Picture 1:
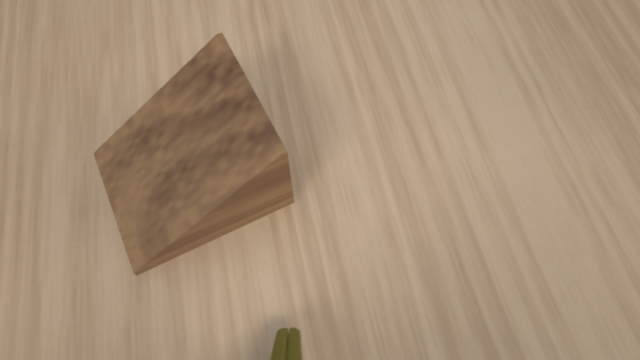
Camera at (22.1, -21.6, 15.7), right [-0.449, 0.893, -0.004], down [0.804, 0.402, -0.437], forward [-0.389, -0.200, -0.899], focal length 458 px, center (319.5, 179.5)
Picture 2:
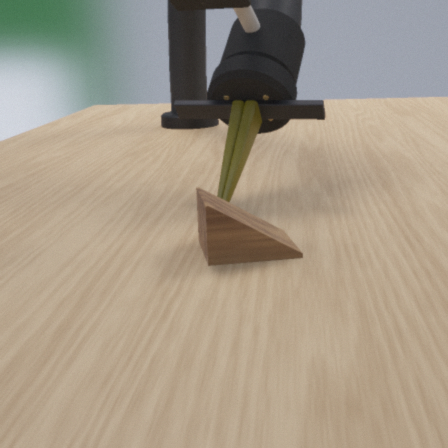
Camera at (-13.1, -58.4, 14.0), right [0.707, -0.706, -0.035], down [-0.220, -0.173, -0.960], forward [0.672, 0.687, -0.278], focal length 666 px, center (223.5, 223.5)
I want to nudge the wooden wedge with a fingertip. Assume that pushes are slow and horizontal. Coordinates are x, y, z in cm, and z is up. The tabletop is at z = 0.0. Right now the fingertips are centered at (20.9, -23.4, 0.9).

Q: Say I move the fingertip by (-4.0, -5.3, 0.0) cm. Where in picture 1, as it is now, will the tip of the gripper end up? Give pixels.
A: (213, 164)

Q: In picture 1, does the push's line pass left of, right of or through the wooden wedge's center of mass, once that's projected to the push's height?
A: Through it

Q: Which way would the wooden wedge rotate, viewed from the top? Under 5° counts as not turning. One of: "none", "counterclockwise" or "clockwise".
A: none
